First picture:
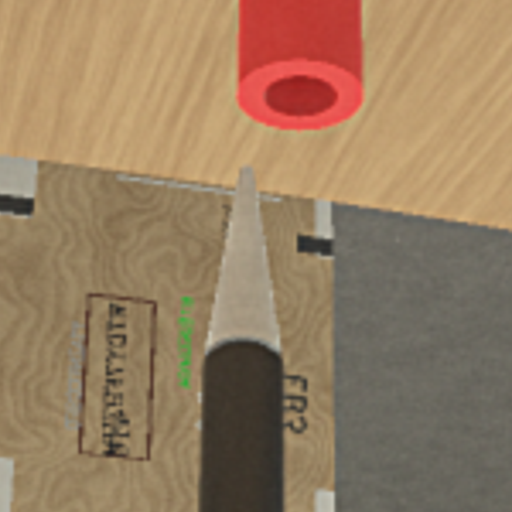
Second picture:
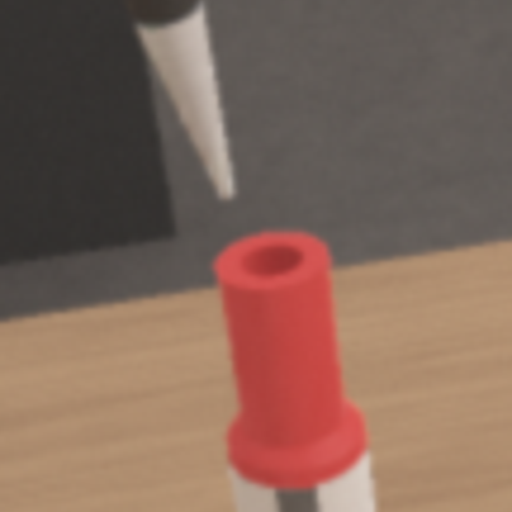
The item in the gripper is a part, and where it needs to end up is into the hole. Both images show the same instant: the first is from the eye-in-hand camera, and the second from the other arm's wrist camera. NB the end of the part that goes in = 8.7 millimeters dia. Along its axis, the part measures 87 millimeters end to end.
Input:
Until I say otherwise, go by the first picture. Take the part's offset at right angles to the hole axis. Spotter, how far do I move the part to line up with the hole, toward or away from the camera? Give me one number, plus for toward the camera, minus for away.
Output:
-7.3 mm

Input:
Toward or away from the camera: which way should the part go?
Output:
Away from the camera

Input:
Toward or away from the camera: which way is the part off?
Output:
Toward the camera

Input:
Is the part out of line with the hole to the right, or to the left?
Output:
left

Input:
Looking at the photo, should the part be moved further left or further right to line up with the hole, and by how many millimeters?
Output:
Further right, 6.6 mm

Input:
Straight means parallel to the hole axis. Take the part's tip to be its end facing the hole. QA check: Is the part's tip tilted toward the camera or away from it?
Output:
The tip is tilted 9° away from the camera.

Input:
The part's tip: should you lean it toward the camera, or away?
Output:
toward
